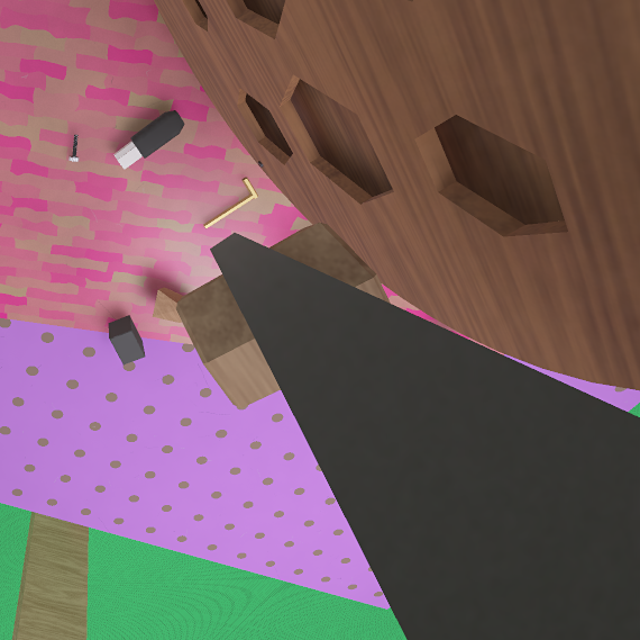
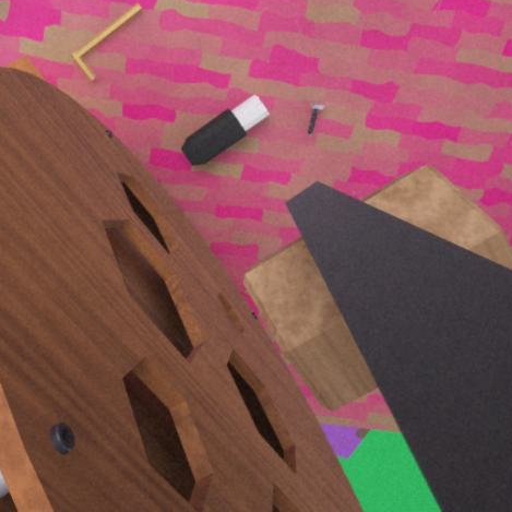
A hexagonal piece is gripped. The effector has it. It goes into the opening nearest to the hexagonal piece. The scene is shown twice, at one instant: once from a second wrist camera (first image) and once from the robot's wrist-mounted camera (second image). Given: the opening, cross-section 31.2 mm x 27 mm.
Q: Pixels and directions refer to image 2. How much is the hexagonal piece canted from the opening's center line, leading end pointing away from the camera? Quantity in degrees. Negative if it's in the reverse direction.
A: -2
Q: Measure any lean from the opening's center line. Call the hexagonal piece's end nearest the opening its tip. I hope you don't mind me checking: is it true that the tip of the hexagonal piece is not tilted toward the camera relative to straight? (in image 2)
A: No
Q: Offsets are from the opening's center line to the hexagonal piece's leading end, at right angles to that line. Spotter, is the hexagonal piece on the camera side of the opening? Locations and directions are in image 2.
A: Yes
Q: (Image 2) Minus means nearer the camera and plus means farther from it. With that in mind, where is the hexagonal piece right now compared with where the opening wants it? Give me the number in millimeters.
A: -2.3 mm
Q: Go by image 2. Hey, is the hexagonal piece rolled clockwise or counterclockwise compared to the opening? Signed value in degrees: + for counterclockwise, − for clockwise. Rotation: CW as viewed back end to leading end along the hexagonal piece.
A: 0
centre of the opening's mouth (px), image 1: (481, 179)
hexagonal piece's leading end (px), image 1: (351, 271)
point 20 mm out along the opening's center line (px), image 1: (385, 235)
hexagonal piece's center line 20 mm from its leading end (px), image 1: (269, 314)
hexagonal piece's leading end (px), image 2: (280, 335)
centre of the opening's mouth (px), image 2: (170, 427)
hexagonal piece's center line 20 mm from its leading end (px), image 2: (376, 279)
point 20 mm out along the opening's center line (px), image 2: (254, 378)
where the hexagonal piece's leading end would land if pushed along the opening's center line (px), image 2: (155, 409)
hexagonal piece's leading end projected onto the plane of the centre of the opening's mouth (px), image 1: (483, 196)
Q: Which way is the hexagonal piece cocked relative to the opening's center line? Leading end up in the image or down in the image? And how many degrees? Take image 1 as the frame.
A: 2° down
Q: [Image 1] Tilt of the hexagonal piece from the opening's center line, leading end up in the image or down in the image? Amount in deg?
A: 2° down
